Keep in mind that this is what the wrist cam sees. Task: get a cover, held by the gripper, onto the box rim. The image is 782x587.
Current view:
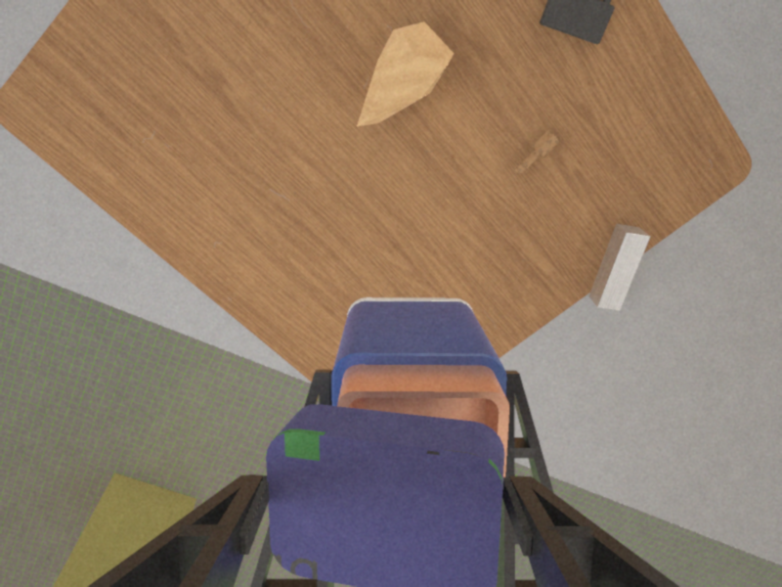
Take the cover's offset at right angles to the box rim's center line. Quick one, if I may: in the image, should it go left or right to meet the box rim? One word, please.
right

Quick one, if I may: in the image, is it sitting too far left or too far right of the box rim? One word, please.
left

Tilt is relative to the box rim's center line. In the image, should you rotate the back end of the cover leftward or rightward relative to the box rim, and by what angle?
Rightward, 13°

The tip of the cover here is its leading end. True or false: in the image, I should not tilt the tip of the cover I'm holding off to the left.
False
